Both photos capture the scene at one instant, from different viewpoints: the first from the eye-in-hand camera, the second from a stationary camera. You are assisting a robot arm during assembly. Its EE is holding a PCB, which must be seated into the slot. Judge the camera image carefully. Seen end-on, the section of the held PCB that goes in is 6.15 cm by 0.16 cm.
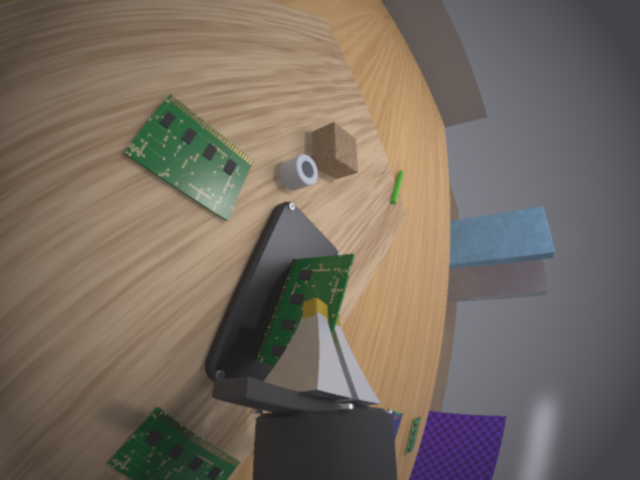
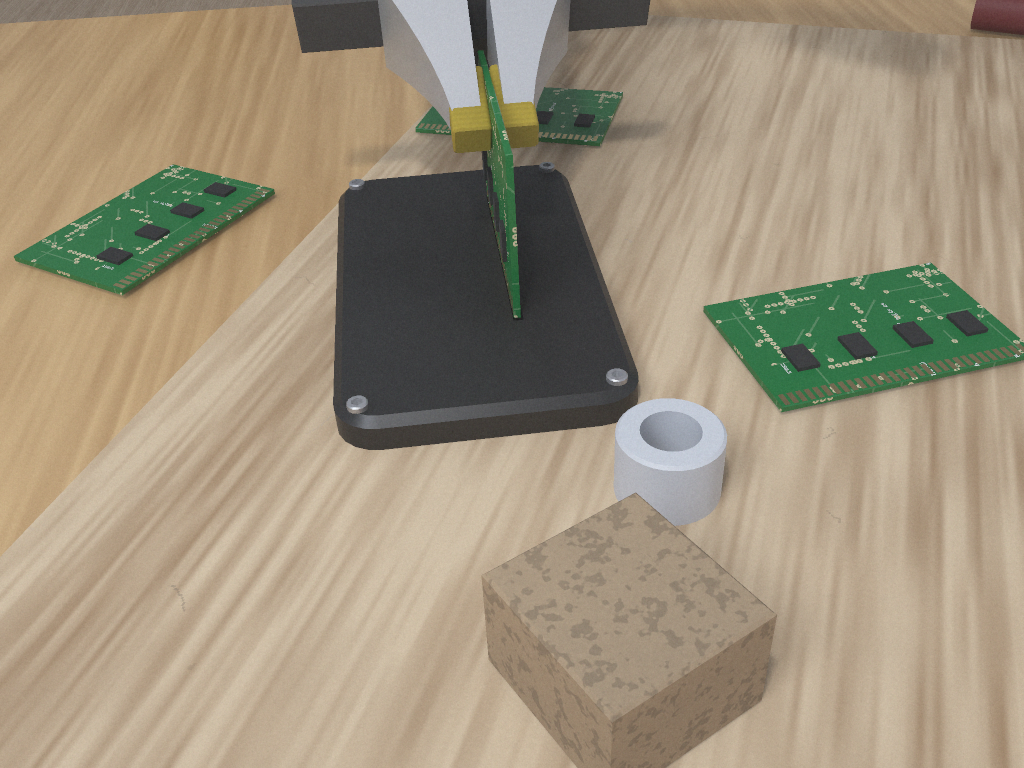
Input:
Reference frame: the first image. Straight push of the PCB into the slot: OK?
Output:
Yes. It's lined up and straight, so push it straight in.
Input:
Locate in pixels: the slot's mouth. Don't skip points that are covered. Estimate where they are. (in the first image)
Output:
x=275, y=307
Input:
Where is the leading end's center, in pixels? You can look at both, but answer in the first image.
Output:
x=276, y=307
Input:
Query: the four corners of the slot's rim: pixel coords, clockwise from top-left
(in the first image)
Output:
x=293, y=258, x=295, y=260, x=257, y=361, x=254, y=359
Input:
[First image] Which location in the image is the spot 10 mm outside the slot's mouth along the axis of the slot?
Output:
x=288, y=308
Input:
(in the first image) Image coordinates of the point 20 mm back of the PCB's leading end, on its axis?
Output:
x=303, y=310
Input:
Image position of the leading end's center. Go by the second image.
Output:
x=502, y=251
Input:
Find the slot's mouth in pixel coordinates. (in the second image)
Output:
x=503, y=252
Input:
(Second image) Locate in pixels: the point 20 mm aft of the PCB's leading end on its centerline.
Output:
x=498, y=179
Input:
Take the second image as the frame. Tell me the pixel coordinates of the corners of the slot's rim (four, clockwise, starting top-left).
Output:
x=486, y=196, x=494, y=195, x=523, y=318, x=513, y=320
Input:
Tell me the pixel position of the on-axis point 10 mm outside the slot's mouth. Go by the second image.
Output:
x=501, y=217
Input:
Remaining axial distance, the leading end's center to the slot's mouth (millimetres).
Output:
0.2 mm
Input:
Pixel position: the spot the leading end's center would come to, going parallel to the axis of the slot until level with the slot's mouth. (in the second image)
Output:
x=502, y=251
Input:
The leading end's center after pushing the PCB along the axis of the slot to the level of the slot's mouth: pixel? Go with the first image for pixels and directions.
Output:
x=275, y=307
